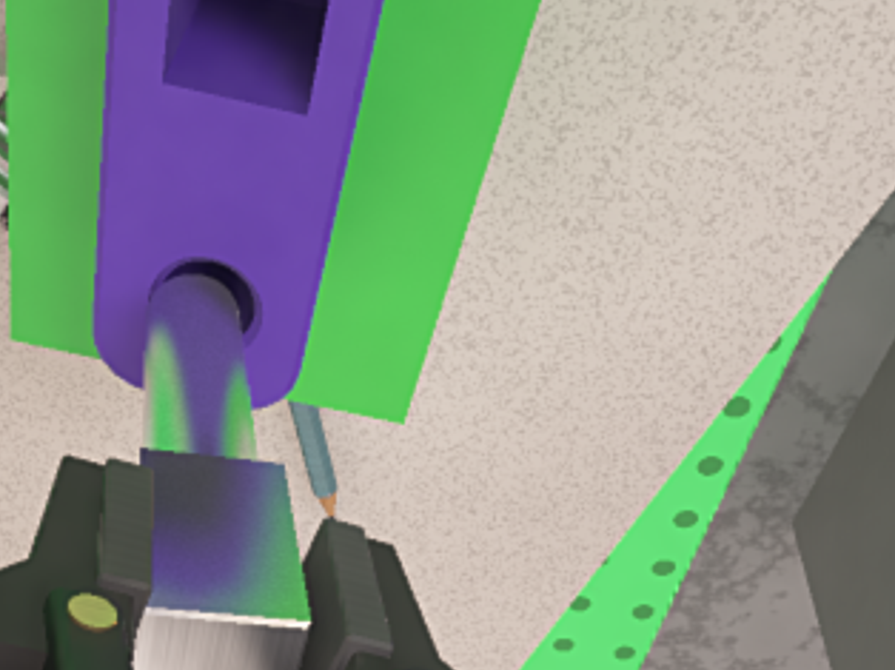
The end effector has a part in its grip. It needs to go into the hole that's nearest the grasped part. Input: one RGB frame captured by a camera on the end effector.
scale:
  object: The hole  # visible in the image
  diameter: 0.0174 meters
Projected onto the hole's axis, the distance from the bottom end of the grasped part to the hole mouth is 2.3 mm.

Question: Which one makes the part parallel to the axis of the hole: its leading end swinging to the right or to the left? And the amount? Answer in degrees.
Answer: 8° right
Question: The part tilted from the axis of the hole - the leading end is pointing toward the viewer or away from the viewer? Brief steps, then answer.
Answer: Leading end at x=192, y=320
50 mm back along its center line: x=200, y=465
If it were straight, that would be at x=135, y=508
The difference has a component of 53.3 px toward the viewer
At about 5.06 px/mm, that's 53.3 / 5.06 = 10.5 mm
Its rear end leans asin(10.5 / 50) = 12° that way, so its leading end points away from the viewer
Answer: Away
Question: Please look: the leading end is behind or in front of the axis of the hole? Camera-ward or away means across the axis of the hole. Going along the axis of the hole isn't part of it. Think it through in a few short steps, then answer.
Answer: Leading end at x=192, y=320, hole at x=205, y=309
Gap along the axis ≈ 2.3 mm
Pushed straight in, it lands at x=194, y=313
Its miss has a component of 6.9 px away from the viewer
Scale that way ≈ 4.78 px/mm
Offset = 6.9 / 4.78 = 1.4 mm
Answer: Behind
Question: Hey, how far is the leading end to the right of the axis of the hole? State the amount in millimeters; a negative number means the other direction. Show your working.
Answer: Leading end at x=192, y=320, hole at x=205, y=309
Gap along the axis ≈ 2.3 mm
Pushed straight in, it lands at x=194, y=313
Its miss has a component of 9.2 px to the left
Scale that way ≈ 5.65 px/mm
Offset = 9.2 / 5.65 = 1.6 mm
Answer: -1.6
